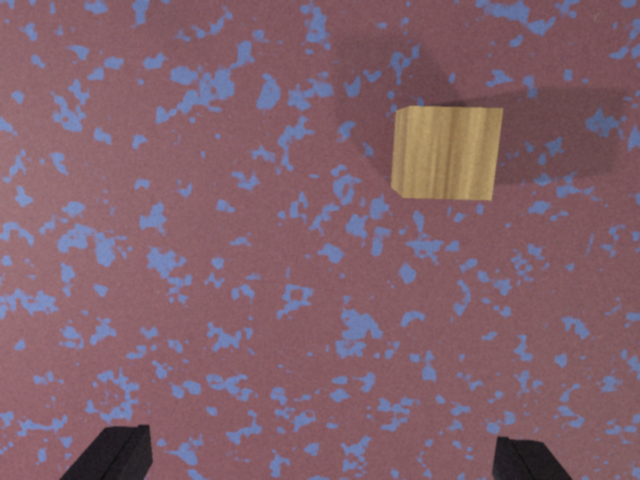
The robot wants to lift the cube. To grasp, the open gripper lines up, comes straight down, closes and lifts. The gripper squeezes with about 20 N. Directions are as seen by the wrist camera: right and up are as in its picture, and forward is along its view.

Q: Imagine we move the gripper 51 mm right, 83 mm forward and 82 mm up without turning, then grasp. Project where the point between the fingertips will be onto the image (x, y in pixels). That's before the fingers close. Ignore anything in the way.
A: (444, 150)

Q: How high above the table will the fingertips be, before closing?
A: 8 mm

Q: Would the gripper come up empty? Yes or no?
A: No
